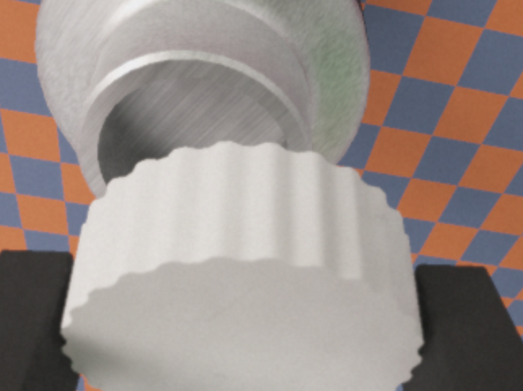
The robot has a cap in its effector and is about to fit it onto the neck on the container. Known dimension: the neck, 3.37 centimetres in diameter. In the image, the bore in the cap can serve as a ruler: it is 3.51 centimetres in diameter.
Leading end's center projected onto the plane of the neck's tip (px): (249, 166)
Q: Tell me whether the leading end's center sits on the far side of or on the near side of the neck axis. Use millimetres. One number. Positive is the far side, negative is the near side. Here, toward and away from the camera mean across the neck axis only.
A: -1.6
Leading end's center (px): (245, 268)
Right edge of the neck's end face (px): (306, 182)
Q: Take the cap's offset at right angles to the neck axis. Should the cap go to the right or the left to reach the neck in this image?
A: The left
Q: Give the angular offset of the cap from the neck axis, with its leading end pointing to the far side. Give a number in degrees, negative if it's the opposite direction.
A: -7
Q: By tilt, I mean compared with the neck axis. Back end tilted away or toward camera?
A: away
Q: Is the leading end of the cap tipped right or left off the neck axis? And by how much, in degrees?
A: Left, 1°
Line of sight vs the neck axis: 38°
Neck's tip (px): (195, 170)
